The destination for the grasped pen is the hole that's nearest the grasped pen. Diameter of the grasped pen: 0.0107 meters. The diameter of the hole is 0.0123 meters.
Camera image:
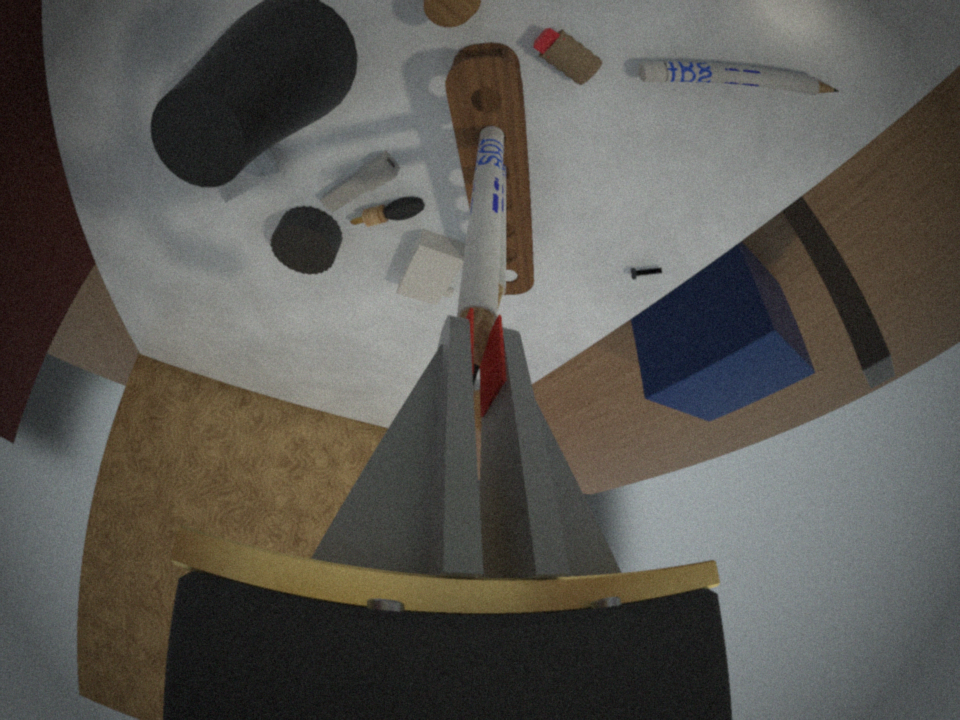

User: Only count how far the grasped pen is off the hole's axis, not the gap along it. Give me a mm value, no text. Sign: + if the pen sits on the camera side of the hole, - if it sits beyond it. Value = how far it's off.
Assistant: 2
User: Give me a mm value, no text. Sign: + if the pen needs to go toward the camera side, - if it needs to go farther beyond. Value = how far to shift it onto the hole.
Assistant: -2
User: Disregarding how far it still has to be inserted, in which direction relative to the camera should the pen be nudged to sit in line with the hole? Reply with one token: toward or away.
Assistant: away
